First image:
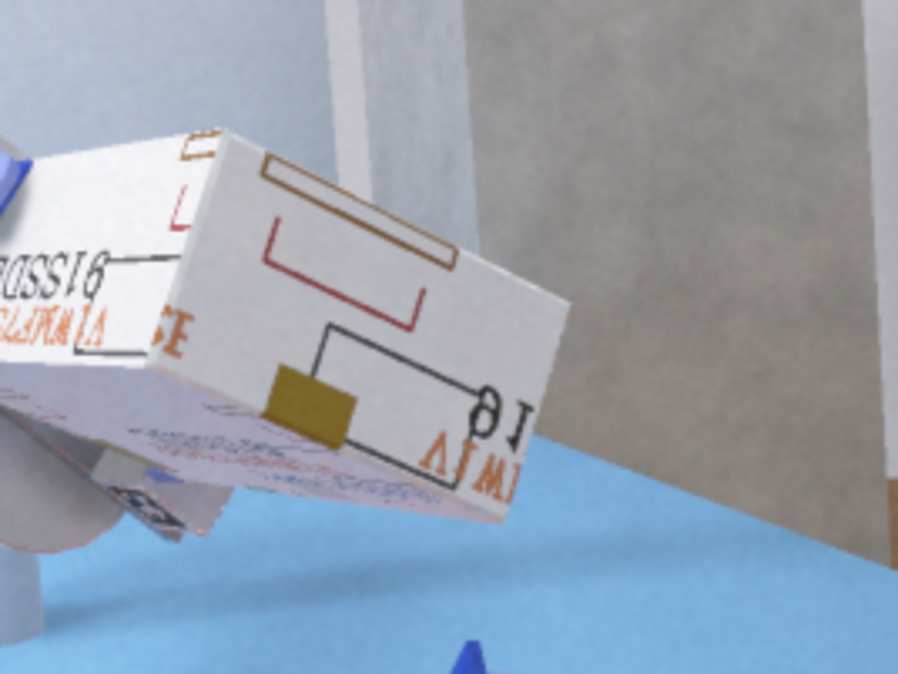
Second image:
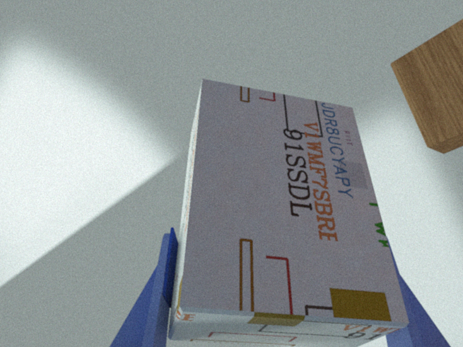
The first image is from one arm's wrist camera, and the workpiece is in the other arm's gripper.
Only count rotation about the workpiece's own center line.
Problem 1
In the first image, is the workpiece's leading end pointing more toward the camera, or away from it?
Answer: toward
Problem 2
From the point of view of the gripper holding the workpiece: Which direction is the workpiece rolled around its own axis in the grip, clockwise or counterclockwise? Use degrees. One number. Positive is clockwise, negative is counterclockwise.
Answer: 14
